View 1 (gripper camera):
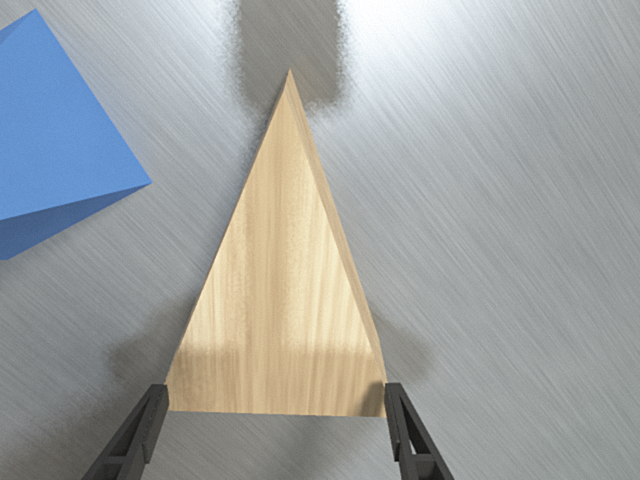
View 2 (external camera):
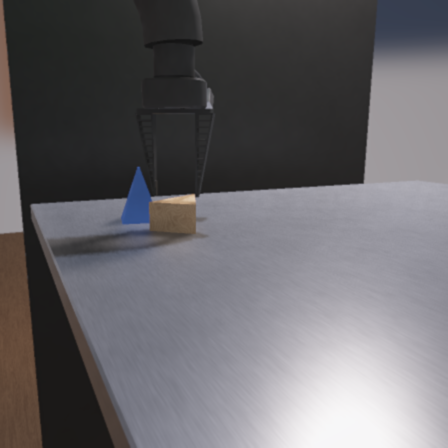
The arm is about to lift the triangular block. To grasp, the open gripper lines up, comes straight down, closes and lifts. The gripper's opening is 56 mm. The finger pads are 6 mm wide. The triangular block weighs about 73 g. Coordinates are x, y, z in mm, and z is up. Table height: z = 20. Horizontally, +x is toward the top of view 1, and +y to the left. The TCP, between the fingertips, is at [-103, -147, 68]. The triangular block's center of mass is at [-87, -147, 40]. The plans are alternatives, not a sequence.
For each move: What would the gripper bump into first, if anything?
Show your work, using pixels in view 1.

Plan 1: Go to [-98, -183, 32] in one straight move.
Path of the gripper's tip: [276, 393] to [399, 307]
Height above the table: 48 mm to 12 mm
After 12 mm, a finger hits the triangular block at [203, 380].
Answer: The triangular block

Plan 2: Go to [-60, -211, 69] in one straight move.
Path of the gripper's tip: [276, 393] to [551, 240]
Height above the table: 48 mm to 49 mm
Nothing is in the way.
Answer: Nothing
